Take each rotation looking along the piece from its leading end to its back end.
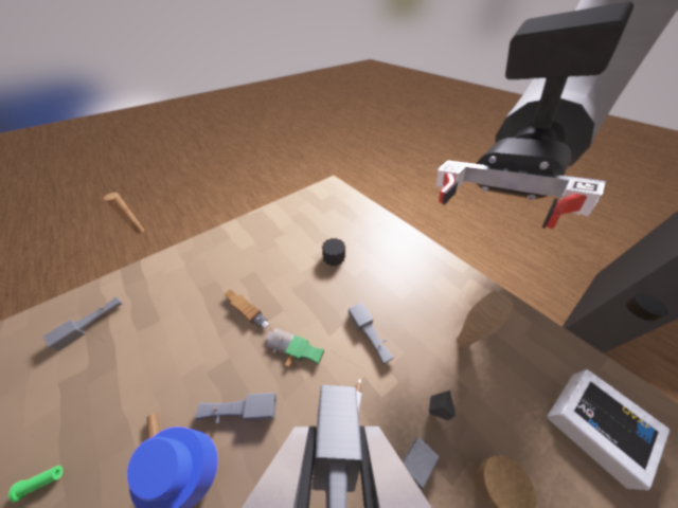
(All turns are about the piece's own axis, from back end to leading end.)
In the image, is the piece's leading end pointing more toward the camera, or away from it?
away
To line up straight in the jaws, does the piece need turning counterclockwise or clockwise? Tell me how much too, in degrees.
clockwise, 6.0 deg
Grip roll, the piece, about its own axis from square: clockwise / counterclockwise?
counterclockwise
